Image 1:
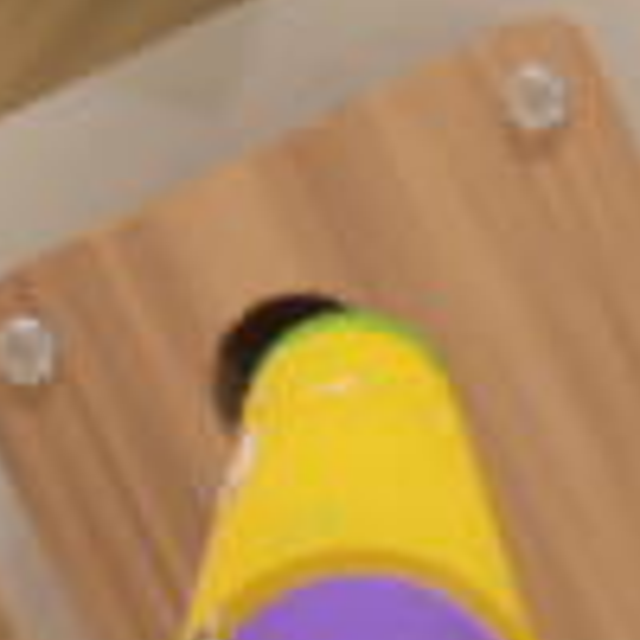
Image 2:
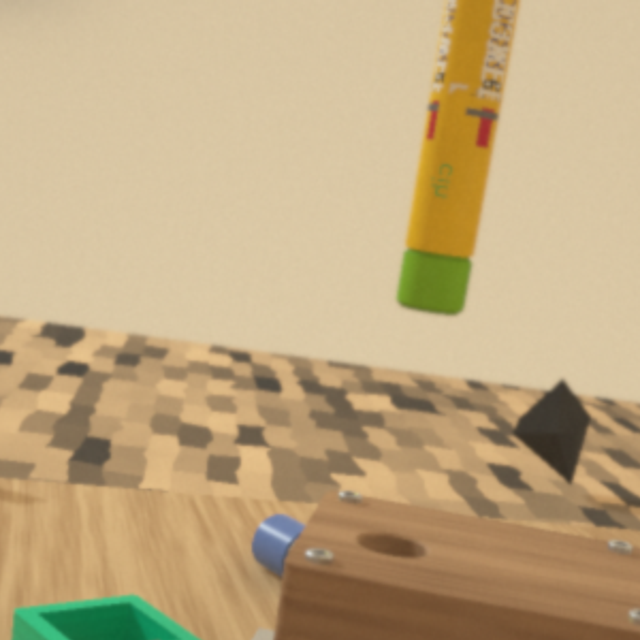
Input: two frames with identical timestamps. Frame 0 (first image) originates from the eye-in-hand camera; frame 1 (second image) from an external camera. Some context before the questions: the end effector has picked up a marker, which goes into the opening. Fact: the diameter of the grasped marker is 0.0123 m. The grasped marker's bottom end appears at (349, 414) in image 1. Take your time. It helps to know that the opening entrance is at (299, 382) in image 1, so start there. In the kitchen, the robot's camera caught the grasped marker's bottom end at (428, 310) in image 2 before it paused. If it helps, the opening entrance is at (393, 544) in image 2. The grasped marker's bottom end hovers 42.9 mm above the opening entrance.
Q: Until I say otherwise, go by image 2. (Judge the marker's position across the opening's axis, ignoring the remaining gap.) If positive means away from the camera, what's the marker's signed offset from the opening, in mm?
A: +4.6 mm
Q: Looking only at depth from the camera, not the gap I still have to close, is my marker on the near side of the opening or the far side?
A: It's on the far side.
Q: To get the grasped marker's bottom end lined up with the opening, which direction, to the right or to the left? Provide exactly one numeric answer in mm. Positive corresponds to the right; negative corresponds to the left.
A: 0.9
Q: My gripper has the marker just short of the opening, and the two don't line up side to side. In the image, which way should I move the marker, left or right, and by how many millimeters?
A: Right, 0.9 mm
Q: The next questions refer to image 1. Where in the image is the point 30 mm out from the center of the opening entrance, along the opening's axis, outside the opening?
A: (293, 436)
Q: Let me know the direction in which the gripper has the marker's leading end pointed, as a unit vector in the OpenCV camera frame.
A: [-0.04, -0.03, 1.00]
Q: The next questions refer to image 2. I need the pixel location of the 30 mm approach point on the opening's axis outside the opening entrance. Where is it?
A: (421, 385)
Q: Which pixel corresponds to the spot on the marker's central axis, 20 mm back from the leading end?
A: (448, 195)
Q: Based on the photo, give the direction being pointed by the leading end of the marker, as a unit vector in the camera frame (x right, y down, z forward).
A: [-0.15, 0.95, 0.27]
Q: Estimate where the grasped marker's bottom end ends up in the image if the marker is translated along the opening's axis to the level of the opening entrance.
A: (389, 536)
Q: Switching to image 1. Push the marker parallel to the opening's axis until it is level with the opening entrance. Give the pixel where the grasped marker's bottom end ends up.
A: (347, 342)
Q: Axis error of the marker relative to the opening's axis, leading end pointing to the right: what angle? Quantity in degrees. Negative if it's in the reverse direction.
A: 0.0
